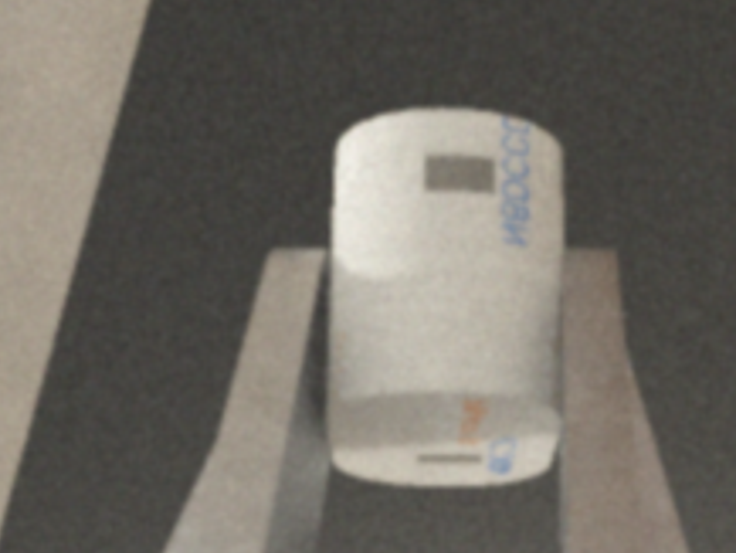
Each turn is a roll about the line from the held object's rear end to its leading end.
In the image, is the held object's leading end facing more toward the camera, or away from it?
Away
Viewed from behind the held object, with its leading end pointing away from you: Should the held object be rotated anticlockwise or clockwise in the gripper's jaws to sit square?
Anticlockwise
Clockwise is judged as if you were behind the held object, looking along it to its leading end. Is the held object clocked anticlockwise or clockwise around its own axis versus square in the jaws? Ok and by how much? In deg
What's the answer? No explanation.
Clockwise, 4°
